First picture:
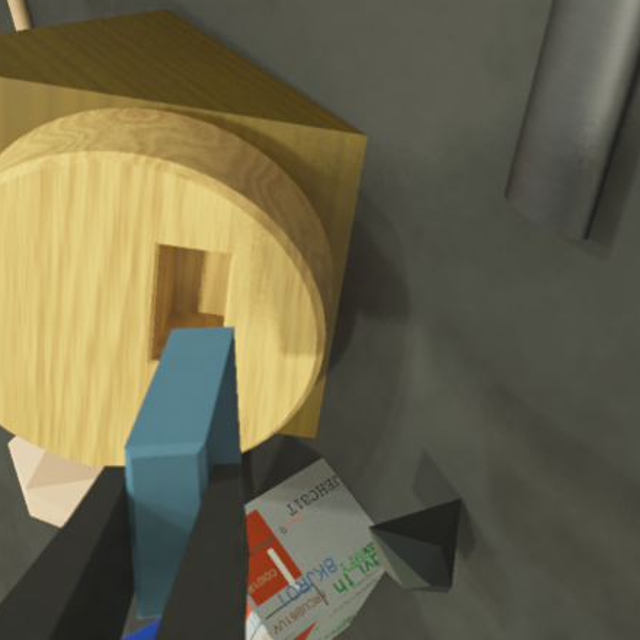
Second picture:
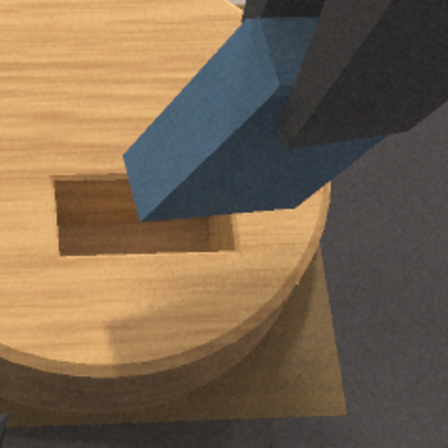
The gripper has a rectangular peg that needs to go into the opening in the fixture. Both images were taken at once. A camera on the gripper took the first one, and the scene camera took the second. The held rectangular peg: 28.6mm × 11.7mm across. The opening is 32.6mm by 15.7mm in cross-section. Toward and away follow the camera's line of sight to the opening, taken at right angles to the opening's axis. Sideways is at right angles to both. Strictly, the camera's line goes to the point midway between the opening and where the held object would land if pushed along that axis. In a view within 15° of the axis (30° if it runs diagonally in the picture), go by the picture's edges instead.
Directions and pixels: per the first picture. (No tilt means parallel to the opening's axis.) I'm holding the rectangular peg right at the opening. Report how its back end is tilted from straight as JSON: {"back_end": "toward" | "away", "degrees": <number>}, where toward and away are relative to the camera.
{"back_end": "toward", "degrees": 16.0}
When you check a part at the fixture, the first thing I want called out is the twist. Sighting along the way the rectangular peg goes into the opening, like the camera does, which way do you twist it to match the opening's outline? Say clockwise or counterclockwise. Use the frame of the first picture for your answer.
clockwise
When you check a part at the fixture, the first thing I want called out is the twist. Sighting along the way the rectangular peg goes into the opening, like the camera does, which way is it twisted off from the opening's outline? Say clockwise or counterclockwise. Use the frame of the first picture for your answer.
counterclockwise
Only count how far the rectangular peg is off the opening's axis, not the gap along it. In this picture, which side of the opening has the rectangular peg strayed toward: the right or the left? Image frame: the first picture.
It has strayed toward the right.
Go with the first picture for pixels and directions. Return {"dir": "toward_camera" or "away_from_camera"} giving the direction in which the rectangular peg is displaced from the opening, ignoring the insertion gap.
{"dir": "toward_camera"}
